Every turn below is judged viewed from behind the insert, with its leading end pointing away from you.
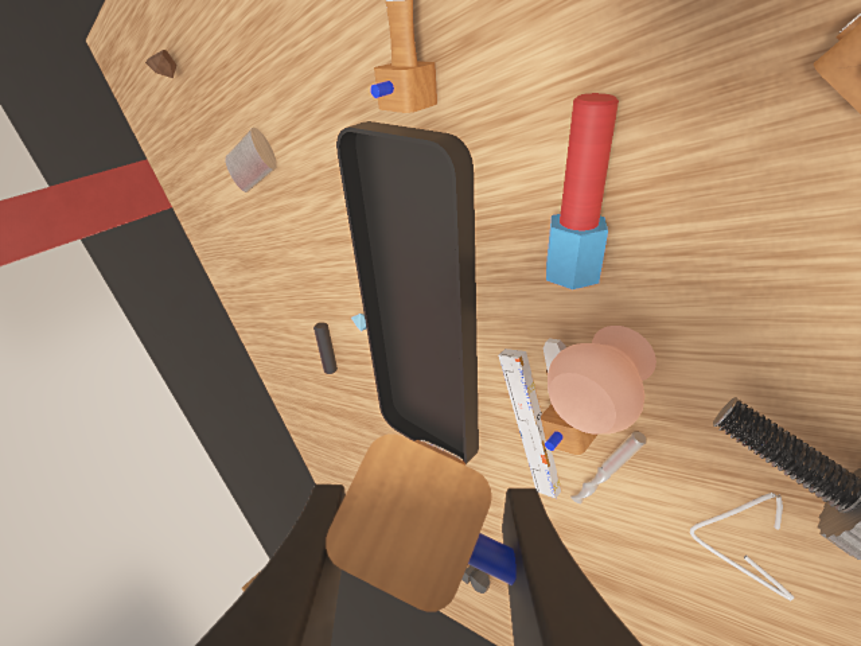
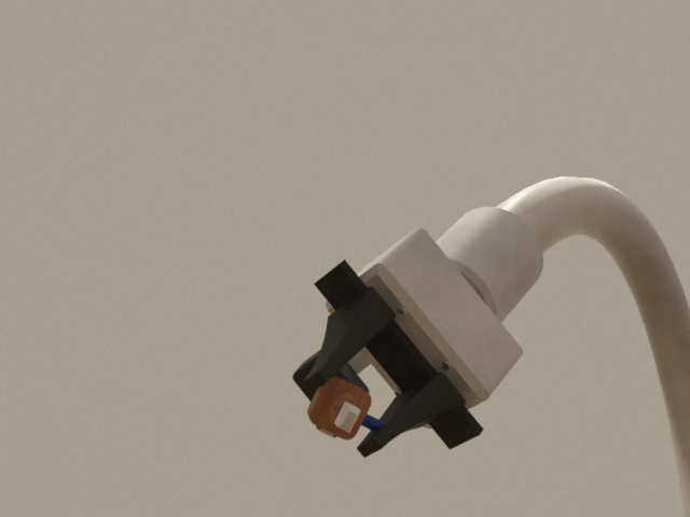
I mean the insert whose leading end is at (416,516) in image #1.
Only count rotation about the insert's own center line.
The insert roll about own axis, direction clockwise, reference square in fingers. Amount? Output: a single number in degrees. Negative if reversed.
23
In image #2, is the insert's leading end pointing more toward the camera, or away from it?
toward
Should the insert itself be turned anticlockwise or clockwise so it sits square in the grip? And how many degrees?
23° anticlockwise
